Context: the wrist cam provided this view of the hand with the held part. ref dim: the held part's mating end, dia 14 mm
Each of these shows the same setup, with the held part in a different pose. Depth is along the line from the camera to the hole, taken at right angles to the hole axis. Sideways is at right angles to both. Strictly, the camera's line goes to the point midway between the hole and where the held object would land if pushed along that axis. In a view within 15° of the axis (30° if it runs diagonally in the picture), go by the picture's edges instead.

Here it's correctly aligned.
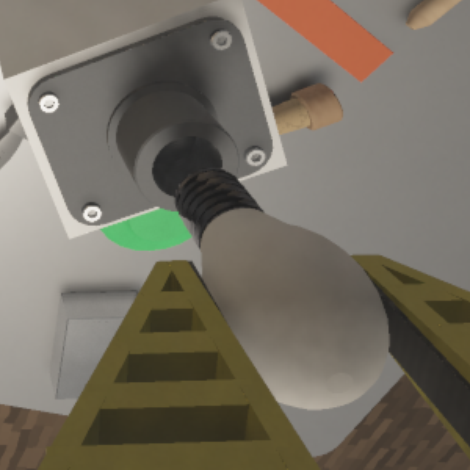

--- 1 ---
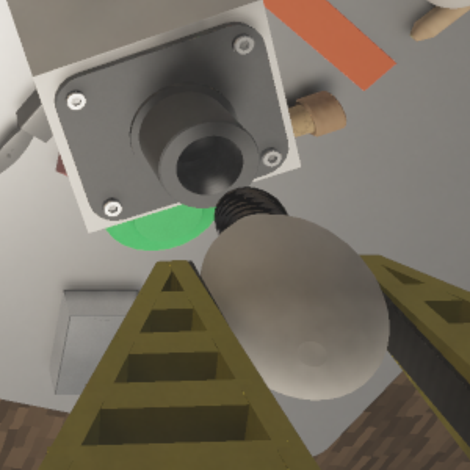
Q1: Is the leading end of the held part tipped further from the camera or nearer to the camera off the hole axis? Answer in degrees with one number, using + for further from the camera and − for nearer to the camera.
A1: 19.4
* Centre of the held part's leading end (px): (249, 218)

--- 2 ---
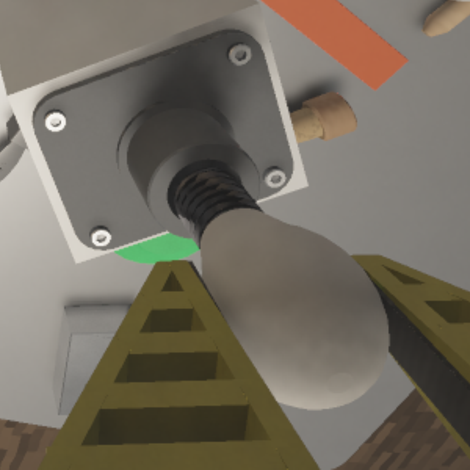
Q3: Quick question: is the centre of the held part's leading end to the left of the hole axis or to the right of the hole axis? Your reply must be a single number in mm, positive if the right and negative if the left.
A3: -0.1
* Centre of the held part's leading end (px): (206, 195)

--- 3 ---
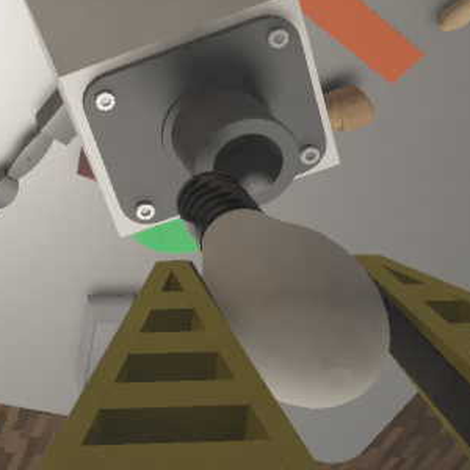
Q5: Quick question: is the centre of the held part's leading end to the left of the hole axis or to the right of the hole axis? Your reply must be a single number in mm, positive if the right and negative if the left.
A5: -11.0
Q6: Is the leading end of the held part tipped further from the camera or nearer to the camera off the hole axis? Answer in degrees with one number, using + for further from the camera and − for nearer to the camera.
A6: 2.0
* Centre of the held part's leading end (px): (208, 199)

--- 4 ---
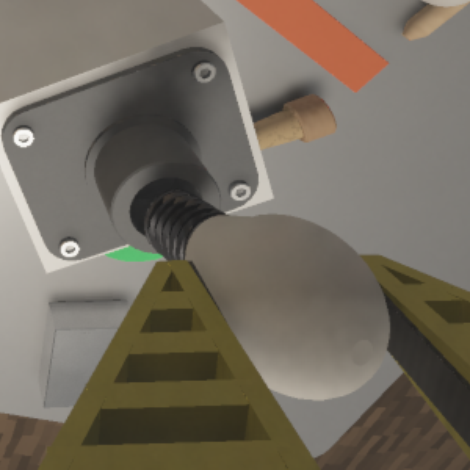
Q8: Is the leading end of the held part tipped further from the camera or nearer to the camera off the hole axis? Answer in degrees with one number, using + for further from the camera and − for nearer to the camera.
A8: 5.3
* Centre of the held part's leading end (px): (172, 220)

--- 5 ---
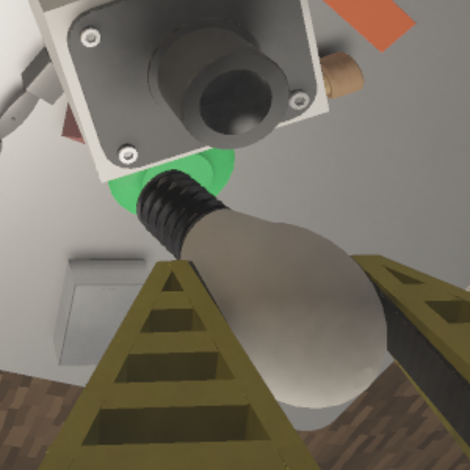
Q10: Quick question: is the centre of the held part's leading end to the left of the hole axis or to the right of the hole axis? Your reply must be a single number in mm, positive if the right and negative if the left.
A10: -23.5
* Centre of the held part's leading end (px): (163, 198)
